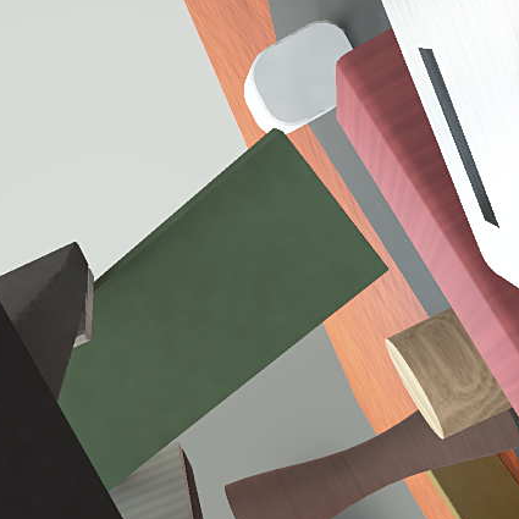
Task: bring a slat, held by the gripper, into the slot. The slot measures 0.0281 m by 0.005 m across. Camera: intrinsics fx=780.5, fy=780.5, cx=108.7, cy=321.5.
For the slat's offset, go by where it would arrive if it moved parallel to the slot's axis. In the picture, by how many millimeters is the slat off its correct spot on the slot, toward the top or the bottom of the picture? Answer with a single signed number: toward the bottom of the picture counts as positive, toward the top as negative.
-1.0 mm

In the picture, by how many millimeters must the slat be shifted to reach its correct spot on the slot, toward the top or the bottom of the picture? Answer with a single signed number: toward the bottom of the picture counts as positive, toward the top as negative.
+1.0 mm

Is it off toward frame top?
Yes

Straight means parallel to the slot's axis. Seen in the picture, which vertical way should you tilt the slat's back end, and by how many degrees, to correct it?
Up, 12°

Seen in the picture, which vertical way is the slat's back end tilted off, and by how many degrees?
Down, 12°

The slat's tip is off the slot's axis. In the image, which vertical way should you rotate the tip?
Down

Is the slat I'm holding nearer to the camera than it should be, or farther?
It's farther than it should be.

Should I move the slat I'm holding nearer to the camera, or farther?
I should move it nearer.

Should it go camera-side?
Yes.
